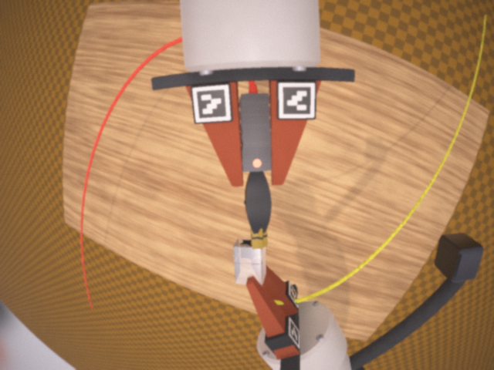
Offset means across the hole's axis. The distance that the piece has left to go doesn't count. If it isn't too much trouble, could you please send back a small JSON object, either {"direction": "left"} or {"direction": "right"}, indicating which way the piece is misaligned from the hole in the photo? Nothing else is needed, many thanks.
{"direction": "right"}
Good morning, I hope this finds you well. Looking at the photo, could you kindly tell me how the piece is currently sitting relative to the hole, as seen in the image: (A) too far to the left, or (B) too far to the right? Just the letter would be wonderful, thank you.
B
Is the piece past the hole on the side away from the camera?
No
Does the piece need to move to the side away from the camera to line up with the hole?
Yes
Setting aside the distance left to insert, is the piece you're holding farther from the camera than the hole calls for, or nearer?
Nearer
